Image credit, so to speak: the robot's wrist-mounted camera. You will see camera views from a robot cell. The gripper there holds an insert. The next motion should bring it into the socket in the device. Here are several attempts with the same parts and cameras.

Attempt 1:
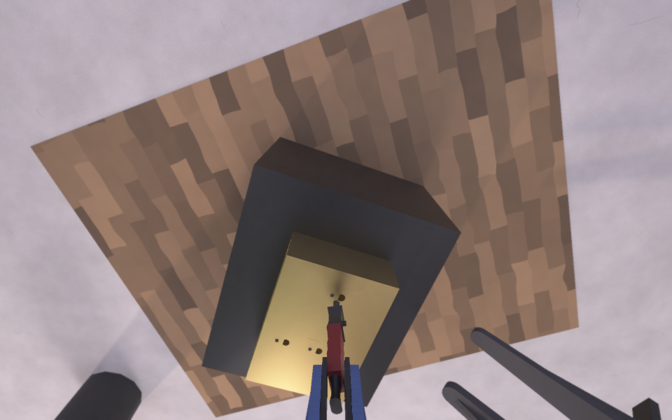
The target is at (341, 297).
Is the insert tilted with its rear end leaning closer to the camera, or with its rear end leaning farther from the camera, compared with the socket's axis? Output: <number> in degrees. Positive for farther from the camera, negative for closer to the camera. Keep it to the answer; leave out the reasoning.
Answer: 0
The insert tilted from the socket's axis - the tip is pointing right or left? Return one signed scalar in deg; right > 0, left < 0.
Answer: 0
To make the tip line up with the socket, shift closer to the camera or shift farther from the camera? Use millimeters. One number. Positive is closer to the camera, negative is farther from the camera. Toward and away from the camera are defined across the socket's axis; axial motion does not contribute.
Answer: 1.5
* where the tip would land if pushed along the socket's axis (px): (336, 300)

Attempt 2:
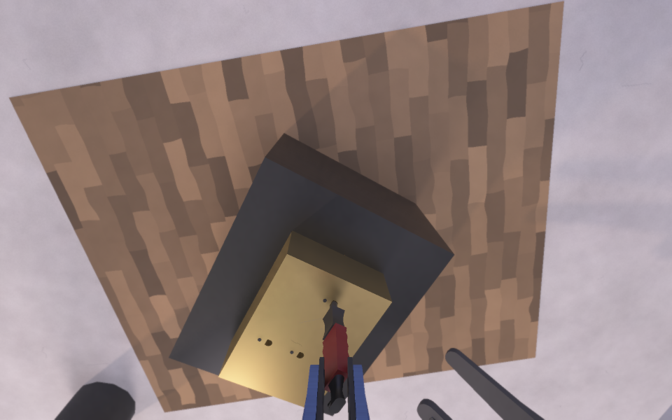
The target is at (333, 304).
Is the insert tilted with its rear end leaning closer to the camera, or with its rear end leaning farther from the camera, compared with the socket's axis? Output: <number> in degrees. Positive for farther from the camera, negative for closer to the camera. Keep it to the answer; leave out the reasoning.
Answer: 0
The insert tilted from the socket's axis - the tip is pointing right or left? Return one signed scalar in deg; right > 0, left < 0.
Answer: 0
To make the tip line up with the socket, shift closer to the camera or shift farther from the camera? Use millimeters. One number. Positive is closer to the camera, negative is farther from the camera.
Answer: 0.0
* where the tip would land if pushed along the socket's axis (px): (333, 304)

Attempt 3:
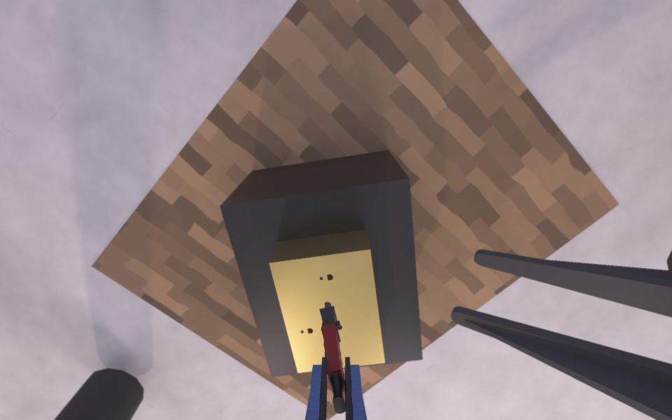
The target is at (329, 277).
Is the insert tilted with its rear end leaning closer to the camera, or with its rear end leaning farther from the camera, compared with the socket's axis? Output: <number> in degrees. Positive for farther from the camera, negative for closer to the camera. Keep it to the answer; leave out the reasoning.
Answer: -1
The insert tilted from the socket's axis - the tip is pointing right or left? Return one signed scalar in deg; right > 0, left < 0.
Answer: -6
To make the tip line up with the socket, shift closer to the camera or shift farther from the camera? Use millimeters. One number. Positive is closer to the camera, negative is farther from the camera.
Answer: -2.8
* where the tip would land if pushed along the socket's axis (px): (328, 273)

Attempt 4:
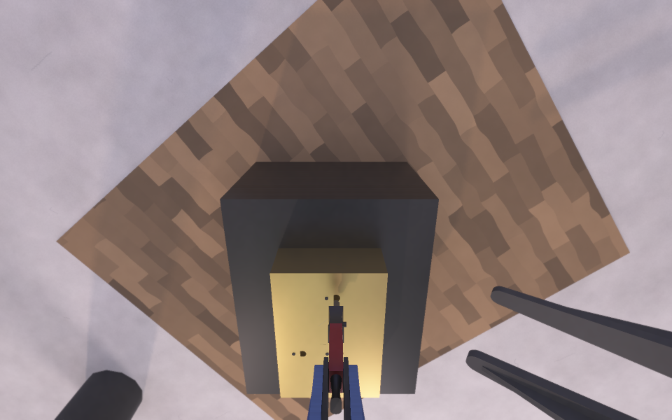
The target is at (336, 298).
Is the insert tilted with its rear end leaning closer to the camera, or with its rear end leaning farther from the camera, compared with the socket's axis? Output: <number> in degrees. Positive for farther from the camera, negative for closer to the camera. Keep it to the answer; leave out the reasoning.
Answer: 0
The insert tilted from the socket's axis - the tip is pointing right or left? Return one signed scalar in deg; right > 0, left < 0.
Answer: 0
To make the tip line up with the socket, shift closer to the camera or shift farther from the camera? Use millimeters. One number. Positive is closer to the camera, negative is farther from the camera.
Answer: 0.0
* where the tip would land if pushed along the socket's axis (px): (336, 298)

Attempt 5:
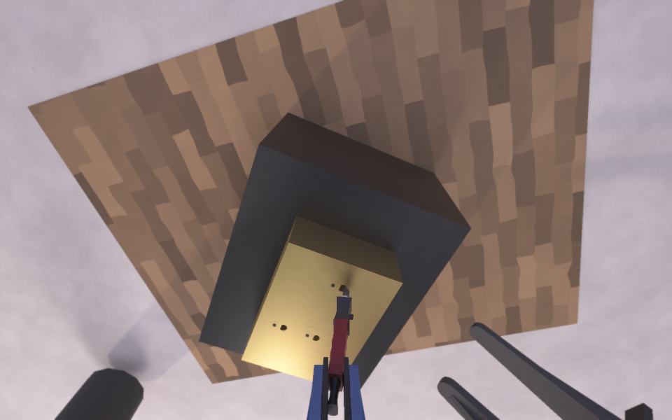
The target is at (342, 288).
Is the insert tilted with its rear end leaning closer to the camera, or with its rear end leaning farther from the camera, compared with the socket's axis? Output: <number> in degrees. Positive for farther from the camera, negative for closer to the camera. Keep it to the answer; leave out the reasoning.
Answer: 6
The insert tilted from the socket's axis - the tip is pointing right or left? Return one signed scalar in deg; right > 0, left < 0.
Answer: 4
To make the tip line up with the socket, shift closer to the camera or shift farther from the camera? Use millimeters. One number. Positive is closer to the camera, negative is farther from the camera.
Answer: 0.6
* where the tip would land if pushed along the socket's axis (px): (345, 289)

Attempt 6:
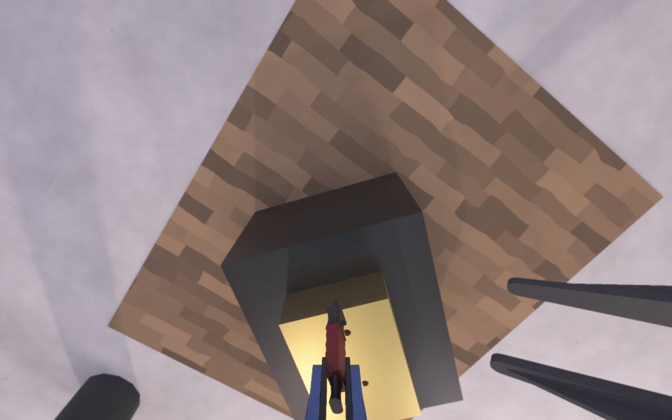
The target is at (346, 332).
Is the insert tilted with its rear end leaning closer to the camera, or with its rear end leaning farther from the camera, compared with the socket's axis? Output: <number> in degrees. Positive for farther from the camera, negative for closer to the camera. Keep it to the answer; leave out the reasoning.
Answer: 1
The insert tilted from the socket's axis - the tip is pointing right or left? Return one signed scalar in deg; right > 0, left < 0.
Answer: 0
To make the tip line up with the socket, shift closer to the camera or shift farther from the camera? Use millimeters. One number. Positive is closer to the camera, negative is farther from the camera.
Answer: -20.4
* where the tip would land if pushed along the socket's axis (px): (336, 301)

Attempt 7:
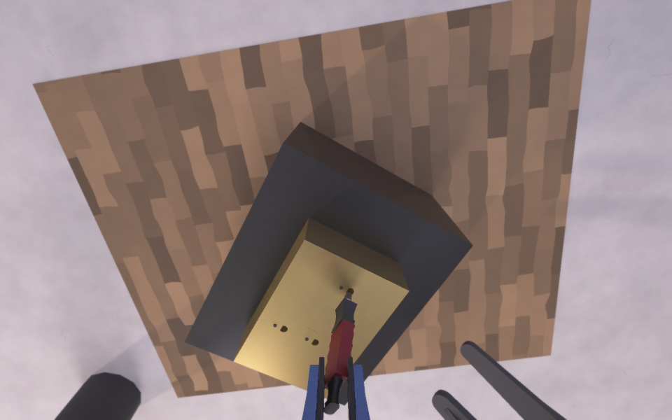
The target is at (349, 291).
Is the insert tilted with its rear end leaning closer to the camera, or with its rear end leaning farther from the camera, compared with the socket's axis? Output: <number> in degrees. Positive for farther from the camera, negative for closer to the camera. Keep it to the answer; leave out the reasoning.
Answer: 7
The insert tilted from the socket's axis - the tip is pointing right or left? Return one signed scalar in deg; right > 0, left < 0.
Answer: 8
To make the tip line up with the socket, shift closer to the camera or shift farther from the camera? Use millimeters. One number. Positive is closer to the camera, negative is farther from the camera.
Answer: 0.4
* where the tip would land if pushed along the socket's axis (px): (347, 292)

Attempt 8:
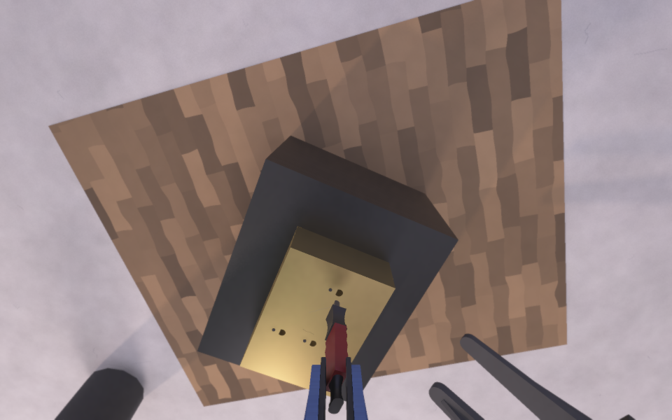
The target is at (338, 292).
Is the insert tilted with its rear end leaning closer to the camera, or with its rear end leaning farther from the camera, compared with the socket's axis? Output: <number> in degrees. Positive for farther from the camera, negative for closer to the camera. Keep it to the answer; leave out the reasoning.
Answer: 1
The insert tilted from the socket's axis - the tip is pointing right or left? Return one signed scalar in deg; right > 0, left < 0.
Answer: -2
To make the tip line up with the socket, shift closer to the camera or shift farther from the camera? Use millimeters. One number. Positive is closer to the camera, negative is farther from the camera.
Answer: -0.2
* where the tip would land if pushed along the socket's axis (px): (336, 292)
